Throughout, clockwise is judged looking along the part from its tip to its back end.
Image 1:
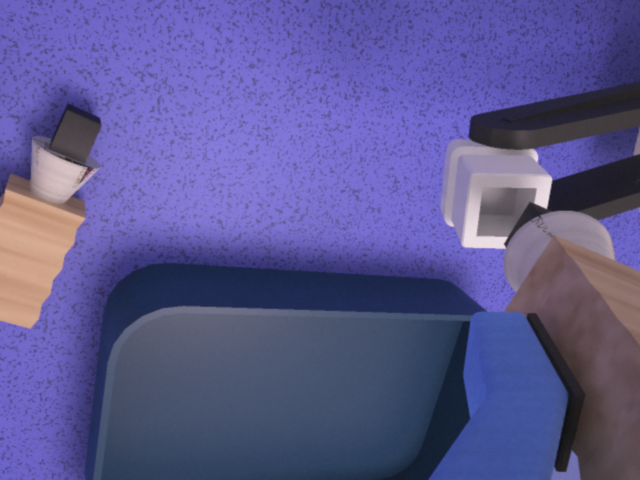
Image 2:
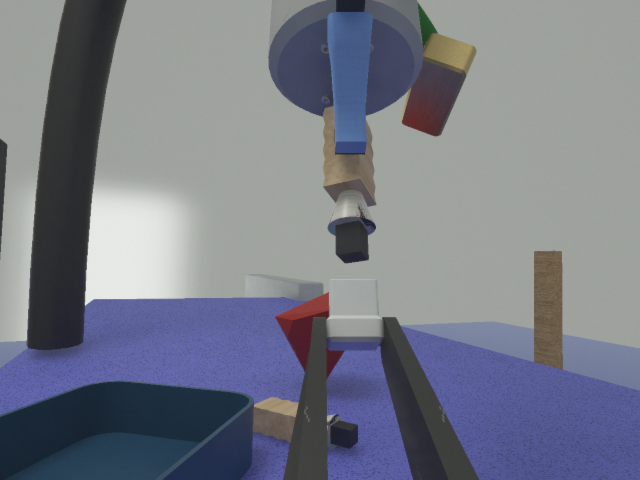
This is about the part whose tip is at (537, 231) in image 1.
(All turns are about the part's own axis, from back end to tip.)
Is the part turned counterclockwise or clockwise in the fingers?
counterclockwise
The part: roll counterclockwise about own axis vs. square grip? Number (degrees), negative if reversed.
22
